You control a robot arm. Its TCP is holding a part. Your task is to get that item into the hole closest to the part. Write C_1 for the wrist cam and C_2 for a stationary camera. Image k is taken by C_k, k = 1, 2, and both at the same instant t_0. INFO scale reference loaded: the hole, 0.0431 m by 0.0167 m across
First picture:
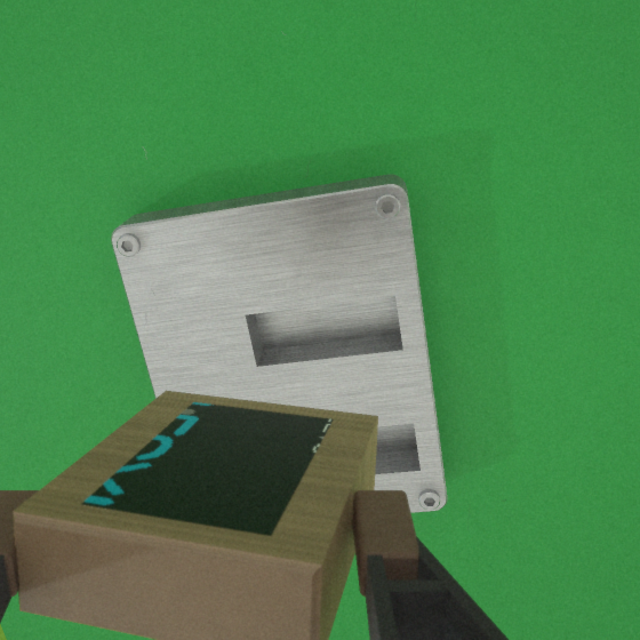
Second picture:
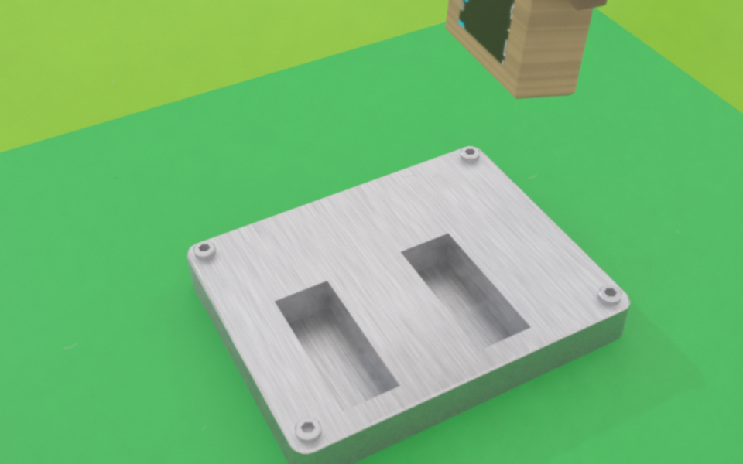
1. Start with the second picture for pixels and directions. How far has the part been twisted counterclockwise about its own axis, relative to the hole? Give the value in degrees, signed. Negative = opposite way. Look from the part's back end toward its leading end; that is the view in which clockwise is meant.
-10

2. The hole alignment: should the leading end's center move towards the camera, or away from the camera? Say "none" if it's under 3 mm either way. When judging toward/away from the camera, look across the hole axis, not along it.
towards

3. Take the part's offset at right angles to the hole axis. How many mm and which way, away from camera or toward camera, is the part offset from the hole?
8.3 mm away from the camera.
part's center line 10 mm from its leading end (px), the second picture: (512, 21)
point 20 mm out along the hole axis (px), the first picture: (317, 363)
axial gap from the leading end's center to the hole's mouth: 70.4 mm
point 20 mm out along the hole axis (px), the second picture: (466, 237)

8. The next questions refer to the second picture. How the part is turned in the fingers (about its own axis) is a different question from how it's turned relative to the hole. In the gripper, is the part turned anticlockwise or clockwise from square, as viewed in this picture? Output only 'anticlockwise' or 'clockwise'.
clockwise
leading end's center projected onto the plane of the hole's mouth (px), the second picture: (486, 269)
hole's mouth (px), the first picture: (323, 332)
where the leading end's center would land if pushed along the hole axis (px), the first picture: (307, 301)
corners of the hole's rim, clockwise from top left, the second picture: (400, 251), (448, 233), (531, 327), (479, 350)

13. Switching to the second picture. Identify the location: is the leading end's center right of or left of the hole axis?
right

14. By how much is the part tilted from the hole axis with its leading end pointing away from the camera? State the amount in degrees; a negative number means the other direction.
-11

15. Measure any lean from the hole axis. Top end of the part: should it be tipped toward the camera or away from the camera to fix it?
toward
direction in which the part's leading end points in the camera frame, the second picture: [-0.08, 0.83, 0.55]
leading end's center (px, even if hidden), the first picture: (269, 437)
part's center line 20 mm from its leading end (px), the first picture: (234, 486)
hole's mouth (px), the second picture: (462, 288)

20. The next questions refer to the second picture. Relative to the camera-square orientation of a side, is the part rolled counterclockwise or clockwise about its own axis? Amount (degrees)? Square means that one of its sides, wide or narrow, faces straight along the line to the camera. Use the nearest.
28° counterclockwise
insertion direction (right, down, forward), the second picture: [0.02, 0.73, 0.69]

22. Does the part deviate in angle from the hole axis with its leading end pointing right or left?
left
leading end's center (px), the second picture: (505, 62)

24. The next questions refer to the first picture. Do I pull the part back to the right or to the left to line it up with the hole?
right

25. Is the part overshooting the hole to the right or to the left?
left
